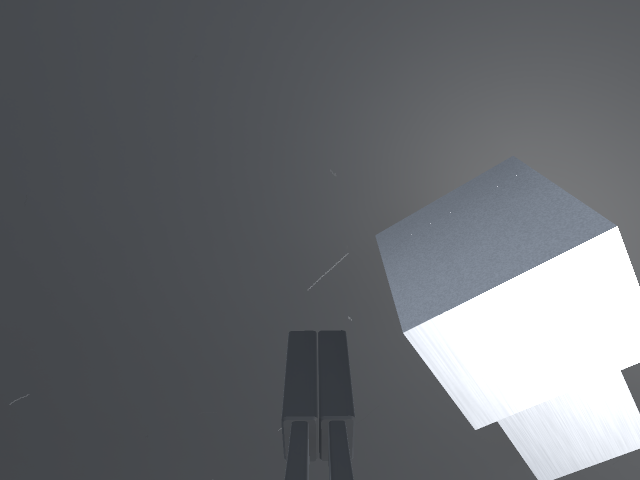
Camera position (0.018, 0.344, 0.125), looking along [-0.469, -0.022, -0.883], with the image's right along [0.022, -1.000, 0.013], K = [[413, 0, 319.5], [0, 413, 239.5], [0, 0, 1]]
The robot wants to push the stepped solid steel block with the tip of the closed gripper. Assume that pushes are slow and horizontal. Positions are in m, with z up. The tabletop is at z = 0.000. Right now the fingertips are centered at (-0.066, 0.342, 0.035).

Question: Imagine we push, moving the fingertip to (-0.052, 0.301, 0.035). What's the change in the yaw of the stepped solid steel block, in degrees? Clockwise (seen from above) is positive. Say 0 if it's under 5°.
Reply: 14

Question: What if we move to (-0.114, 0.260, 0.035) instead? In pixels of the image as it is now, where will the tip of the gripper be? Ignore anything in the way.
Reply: (550, 457)

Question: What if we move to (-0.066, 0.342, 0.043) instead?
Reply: (316, 372)

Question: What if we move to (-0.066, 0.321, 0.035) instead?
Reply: (389, 350)
